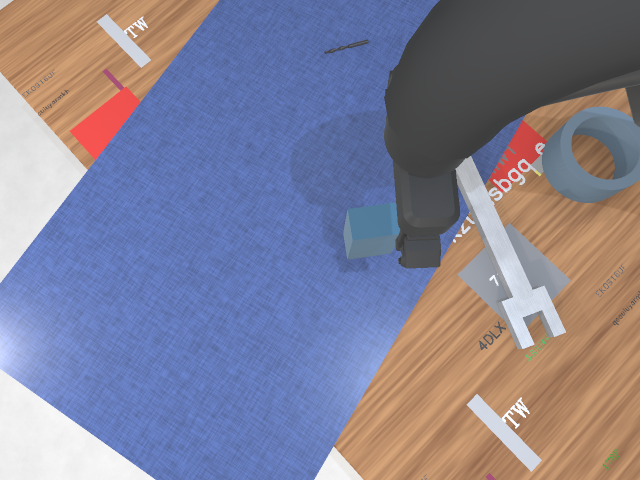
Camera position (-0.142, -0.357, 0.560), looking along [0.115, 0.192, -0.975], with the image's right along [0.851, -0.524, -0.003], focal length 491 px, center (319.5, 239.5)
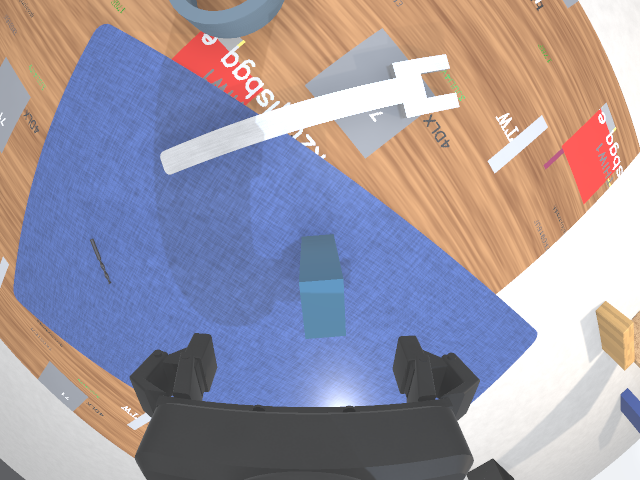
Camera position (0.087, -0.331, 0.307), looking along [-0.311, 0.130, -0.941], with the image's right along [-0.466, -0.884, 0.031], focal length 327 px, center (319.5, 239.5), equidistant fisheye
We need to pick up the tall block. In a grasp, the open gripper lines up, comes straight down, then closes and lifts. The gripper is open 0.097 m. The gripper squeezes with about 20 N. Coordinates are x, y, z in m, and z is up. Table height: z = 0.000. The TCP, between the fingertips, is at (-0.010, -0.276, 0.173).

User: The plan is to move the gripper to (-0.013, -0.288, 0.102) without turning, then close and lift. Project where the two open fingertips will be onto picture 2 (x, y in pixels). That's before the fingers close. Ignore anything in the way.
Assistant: (255, 286) and (390, 287)

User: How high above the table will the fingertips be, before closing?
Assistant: 0.102 m

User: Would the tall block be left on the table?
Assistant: Yes

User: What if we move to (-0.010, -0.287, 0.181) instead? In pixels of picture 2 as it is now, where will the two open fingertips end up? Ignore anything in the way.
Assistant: (228, 354) and (418, 353)

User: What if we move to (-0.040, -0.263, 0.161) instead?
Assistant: (232, 379) and (389, 380)

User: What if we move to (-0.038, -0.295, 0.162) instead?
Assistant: (274, 362) and (435, 358)

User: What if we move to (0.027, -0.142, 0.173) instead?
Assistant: (53, 363) and (166, 387)

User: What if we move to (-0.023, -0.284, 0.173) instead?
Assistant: (241, 363) and (416, 362)

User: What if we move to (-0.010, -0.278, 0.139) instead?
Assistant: (231, 316) and (387, 317)

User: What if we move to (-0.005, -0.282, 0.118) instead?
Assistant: (238, 291) and (383, 293)

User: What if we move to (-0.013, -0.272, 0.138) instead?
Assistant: (226, 322) and (379, 324)
